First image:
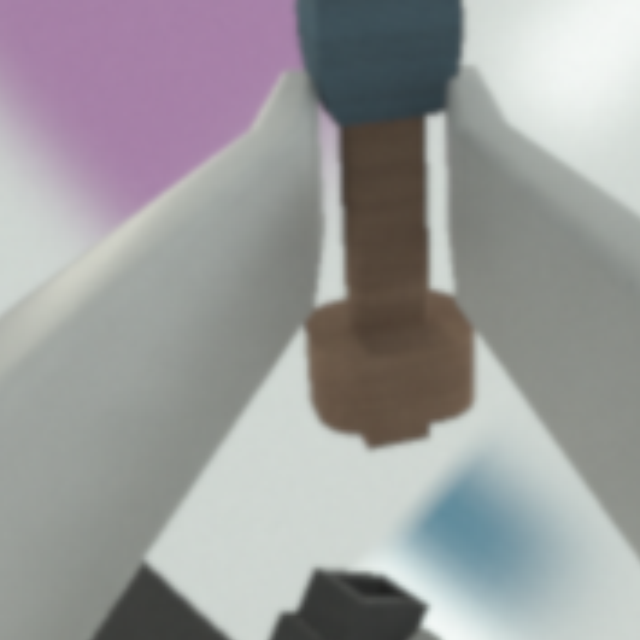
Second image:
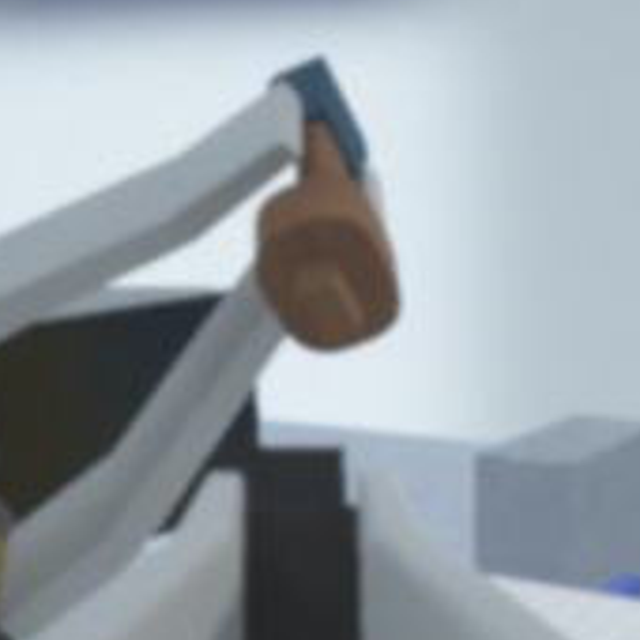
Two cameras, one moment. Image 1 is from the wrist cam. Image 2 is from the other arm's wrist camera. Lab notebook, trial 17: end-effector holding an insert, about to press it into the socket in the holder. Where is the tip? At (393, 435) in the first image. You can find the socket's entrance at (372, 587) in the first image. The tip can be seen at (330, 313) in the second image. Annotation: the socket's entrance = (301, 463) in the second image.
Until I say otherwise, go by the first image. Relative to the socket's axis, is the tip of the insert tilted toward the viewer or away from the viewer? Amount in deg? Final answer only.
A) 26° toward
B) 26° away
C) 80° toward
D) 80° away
B

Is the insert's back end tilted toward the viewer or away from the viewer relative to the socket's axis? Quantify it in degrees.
toward, 26°

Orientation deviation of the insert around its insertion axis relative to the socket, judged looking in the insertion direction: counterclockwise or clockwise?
clockwise

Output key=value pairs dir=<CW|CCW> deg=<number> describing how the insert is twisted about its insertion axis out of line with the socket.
dir=CW deg=24

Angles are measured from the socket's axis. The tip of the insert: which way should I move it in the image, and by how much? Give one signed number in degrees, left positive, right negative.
19°

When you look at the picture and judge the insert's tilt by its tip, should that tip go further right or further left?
The tip should go further left.

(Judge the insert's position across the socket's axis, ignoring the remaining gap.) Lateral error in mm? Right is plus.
-5 mm

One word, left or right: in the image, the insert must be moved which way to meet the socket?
right

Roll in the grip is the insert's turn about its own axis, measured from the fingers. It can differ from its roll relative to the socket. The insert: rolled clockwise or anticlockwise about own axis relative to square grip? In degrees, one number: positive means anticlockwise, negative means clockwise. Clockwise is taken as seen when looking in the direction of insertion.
+17
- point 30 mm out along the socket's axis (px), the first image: (451, 395)
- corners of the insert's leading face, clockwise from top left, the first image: (358, 431), (417, 420), (429, 438), (368, 450)
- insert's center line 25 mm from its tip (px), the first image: (387, 274)
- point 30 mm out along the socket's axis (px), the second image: (299, 246)
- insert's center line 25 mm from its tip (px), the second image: (324, 219)
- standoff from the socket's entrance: 22 mm
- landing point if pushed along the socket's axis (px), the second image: (333, 470)
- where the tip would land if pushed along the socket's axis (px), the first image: (337, 573)

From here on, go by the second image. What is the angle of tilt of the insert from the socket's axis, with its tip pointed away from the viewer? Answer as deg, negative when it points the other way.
-32

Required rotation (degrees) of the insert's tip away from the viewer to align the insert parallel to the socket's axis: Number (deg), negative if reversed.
+32

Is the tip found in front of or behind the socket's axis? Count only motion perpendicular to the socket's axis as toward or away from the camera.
behind

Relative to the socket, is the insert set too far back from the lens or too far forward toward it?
Too far back from the lens, 4 mm.
